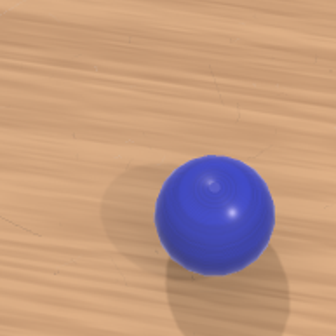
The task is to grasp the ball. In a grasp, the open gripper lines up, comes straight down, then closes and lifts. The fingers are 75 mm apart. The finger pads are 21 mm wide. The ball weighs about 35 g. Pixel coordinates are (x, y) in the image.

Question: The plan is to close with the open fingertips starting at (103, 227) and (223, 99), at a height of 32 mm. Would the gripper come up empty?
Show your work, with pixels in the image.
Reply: Way in: clear.
The fingers overlap it by 8 mm from their tips.
They meet a corner or a slope.
That's too steep for friction to hold.
Answer: Yes.
